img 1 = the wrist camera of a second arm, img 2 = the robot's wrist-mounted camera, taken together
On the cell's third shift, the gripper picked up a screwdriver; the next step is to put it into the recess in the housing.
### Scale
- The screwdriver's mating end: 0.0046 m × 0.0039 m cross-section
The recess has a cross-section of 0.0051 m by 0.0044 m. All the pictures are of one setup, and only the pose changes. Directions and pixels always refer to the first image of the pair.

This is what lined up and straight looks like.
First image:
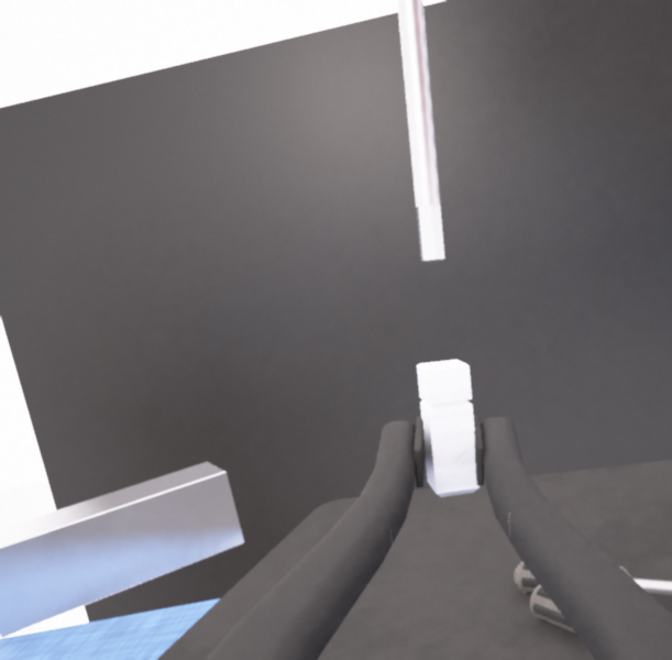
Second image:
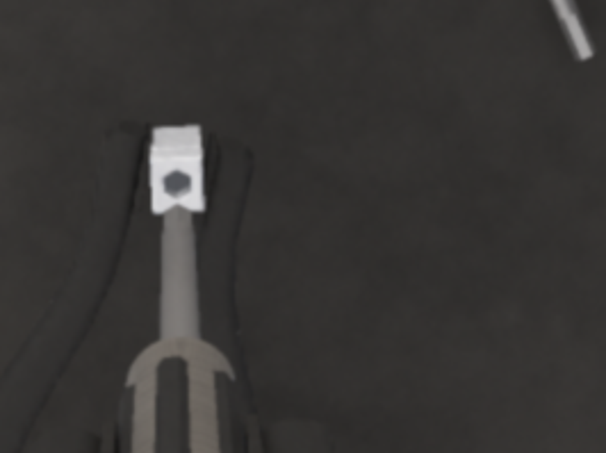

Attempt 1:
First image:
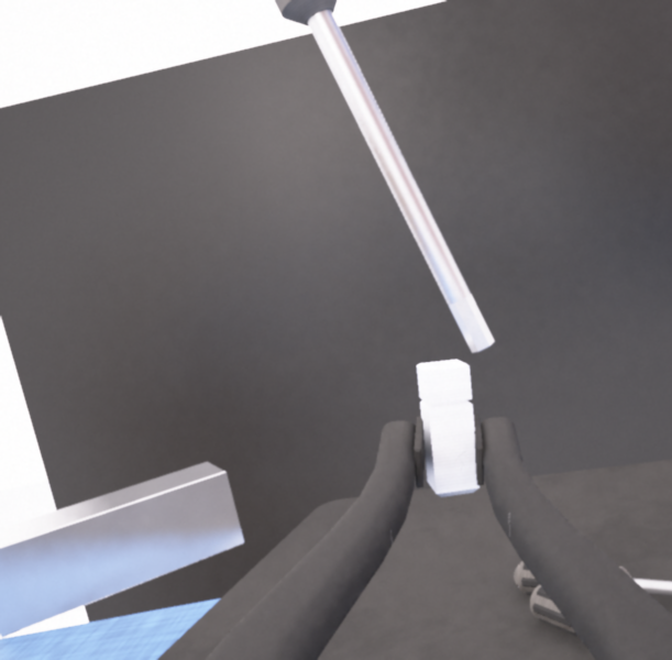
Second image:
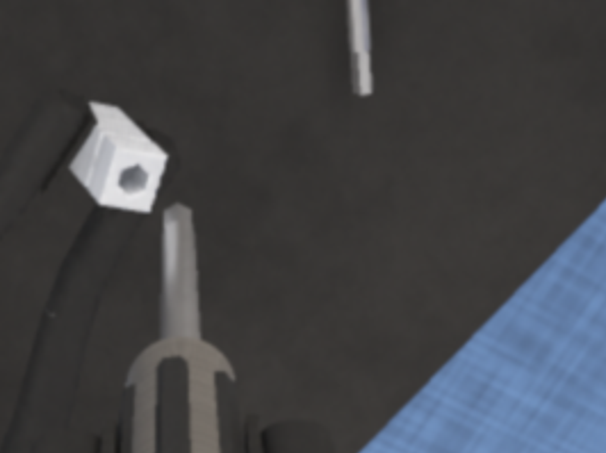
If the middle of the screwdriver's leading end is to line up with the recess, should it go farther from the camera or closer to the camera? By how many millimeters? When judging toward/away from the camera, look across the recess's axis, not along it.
1.9 mm farther
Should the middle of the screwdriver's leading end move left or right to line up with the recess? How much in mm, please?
7.9 mm left
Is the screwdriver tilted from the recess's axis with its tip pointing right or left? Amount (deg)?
21° right
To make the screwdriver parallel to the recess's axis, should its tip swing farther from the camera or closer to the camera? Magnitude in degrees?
3° closer
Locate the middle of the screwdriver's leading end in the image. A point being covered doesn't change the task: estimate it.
(483, 348)
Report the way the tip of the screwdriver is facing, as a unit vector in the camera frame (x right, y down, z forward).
[0.45, 0.89, 0.13]

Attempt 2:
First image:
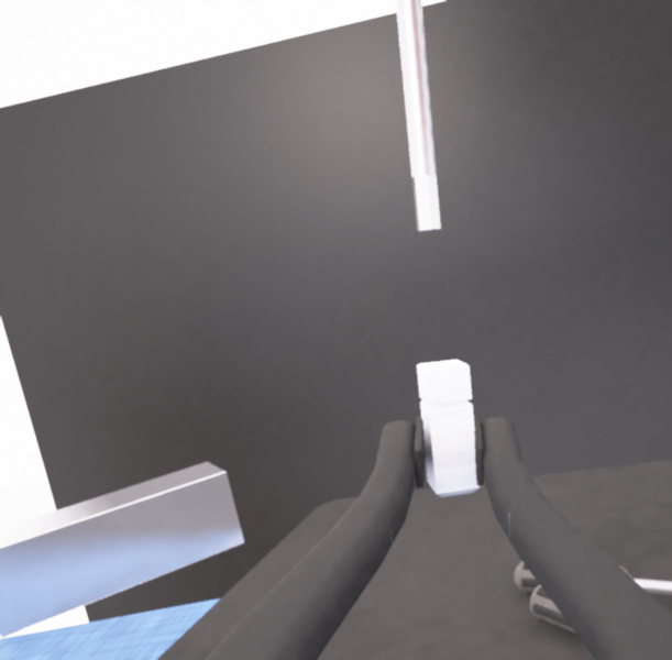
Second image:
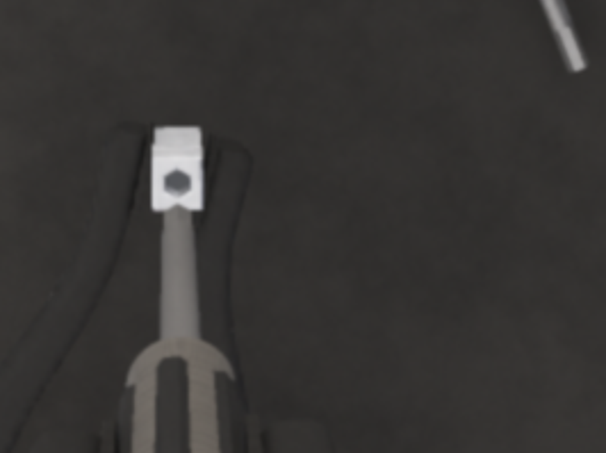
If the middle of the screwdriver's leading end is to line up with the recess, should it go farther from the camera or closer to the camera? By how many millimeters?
1.2 mm closer
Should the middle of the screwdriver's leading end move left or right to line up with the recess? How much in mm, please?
0.3 mm right
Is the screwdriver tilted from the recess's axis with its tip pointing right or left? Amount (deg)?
0°
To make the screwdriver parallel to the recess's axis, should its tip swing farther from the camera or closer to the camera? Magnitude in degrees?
0°
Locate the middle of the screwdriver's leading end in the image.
(429, 231)
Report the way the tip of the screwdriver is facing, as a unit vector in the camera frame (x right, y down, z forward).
[0.09, 0.99, 0.09]

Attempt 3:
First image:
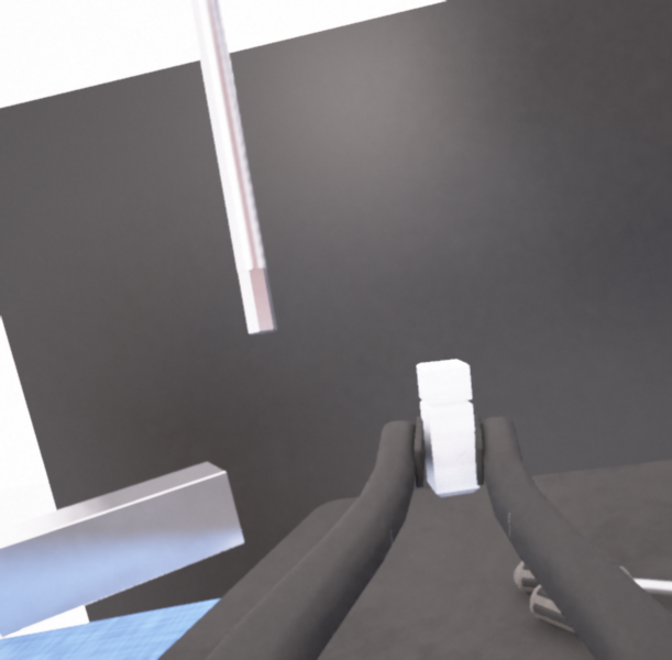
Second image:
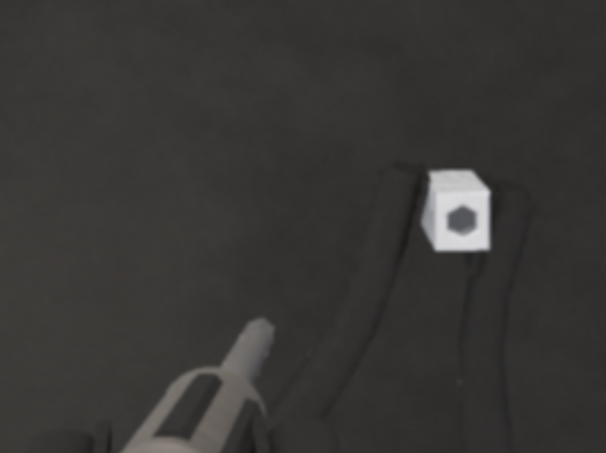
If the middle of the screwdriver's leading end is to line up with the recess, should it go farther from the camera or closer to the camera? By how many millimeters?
16.5 mm farther
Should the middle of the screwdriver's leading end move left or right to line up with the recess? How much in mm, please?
29.7 mm right
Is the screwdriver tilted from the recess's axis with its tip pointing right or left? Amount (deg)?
4° right
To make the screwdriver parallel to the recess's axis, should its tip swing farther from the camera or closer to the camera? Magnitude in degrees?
6° farther
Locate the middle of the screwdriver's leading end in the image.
(263, 333)
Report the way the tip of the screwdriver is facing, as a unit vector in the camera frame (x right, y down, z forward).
[0.17, 0.98, 0.00]
